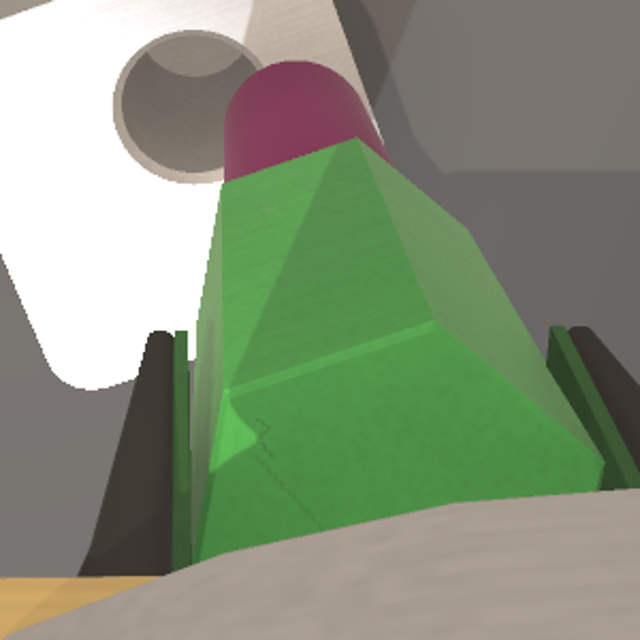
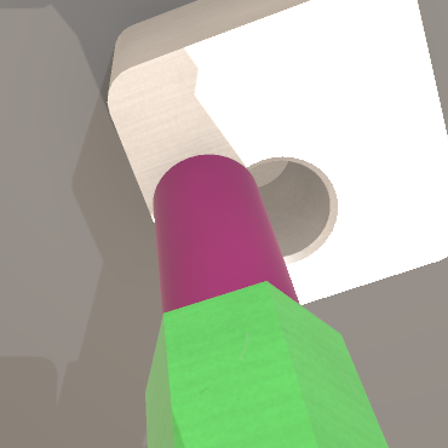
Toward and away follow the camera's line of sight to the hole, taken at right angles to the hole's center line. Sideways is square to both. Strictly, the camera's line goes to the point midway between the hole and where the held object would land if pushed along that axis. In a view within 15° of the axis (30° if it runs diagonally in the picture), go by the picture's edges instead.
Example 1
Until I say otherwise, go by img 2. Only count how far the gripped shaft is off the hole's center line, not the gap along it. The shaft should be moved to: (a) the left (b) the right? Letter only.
b
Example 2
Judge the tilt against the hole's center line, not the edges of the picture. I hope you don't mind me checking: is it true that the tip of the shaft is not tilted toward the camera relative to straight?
No
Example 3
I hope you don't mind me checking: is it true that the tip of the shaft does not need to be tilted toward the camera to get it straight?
Yes
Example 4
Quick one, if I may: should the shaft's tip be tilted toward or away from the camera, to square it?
Away
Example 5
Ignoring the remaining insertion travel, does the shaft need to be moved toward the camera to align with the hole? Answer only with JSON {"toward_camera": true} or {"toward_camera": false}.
{"toward_camera": false}
